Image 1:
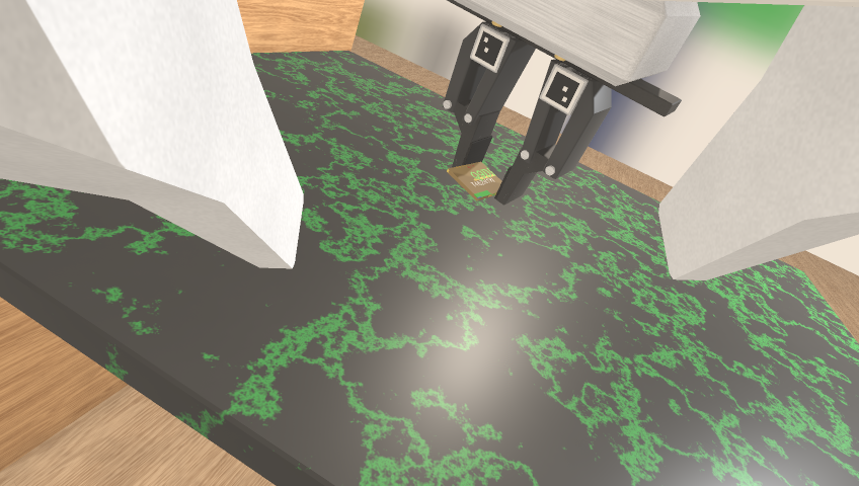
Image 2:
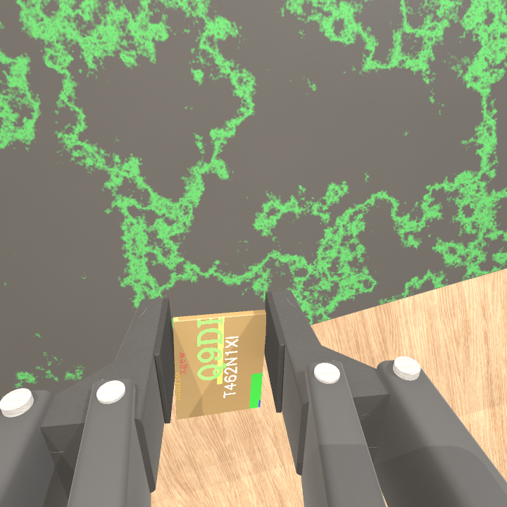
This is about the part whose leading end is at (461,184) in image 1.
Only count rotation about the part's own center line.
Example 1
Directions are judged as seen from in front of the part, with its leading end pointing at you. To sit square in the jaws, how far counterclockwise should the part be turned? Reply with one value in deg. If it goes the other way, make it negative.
7.4
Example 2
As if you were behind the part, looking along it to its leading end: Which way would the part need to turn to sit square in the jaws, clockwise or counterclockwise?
Clockwise
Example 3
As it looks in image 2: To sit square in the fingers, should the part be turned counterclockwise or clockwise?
Clockwise
